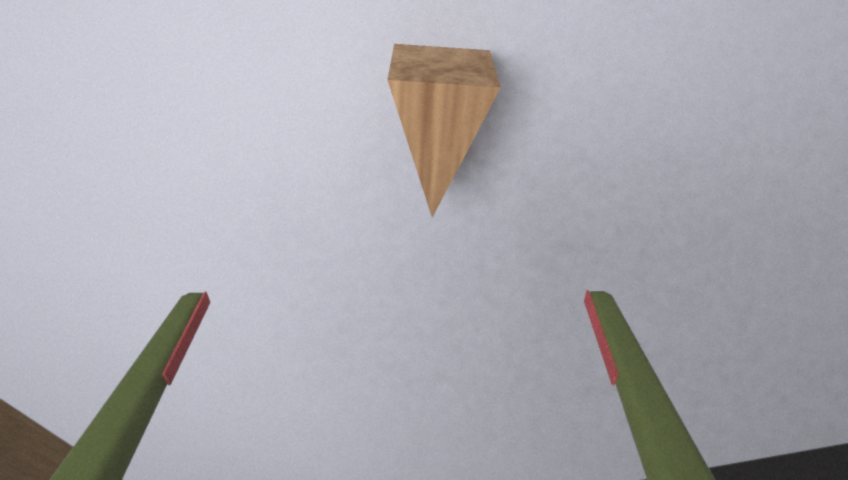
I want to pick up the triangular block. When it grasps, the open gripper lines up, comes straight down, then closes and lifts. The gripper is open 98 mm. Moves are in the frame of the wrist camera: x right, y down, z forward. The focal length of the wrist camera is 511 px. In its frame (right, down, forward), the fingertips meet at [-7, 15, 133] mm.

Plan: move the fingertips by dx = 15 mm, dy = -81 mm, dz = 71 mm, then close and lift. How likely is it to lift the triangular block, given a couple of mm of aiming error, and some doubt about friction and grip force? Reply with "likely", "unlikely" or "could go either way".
likely

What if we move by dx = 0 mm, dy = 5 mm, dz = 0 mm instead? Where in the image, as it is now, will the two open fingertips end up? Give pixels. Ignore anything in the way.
[208, 316] and [584, 315]

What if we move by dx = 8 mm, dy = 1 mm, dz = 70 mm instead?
[302, 280] and [549, 279]

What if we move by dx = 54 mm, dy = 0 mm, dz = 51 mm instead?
[417, 281] and [690, 279]

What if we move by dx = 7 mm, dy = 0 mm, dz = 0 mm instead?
[236, 296] and [612, 295]
